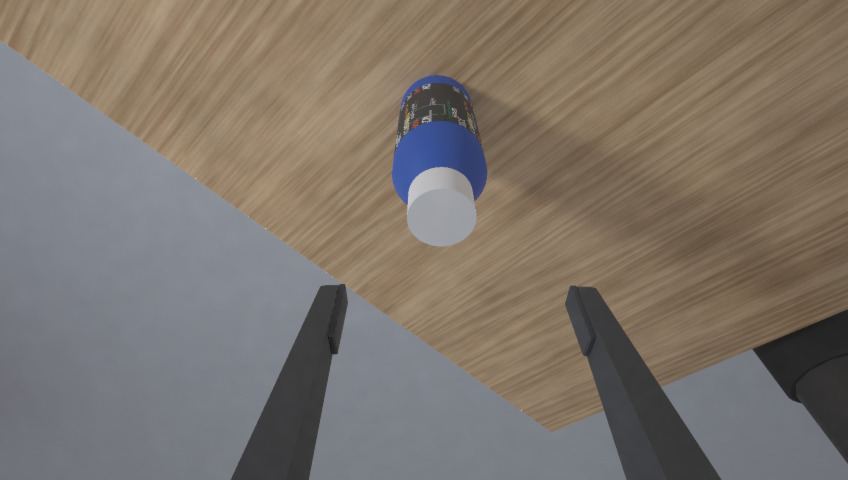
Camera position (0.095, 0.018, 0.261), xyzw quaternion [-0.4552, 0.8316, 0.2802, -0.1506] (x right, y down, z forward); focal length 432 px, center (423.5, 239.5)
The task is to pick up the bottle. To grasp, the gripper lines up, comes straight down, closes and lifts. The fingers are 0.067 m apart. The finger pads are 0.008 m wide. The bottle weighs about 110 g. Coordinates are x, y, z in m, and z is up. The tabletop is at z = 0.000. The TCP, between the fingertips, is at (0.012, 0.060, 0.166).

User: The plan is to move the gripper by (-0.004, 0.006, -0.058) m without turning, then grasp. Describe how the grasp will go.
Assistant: It's held firmly, and lifts cleanly.

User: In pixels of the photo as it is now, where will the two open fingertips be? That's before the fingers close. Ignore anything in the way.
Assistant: (361, 206) and (521, 207)

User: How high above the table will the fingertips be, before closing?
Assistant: 0.108 m

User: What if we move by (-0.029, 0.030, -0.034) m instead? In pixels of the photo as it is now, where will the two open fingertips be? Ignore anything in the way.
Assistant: (347, 306) and (505, 307)

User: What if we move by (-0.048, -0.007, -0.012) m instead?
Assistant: (445, 341) and (623, 342)

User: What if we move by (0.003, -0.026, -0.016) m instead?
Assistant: (413, 217) and (628, 218)

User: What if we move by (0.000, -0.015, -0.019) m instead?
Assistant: (392, 233) and (596, 235)
